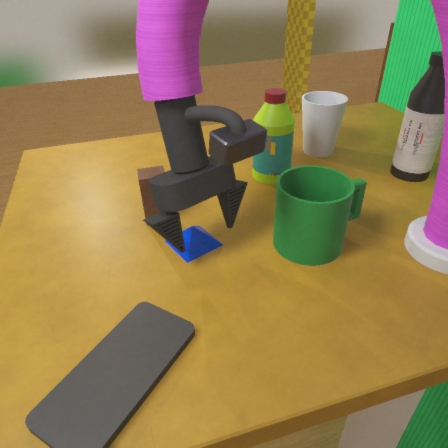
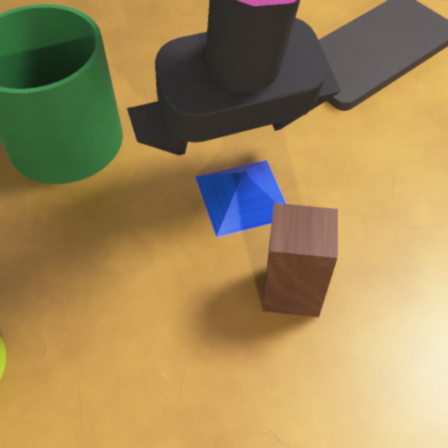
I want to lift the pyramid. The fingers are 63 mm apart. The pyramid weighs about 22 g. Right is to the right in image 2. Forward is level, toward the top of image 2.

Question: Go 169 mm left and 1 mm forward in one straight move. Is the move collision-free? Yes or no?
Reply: No
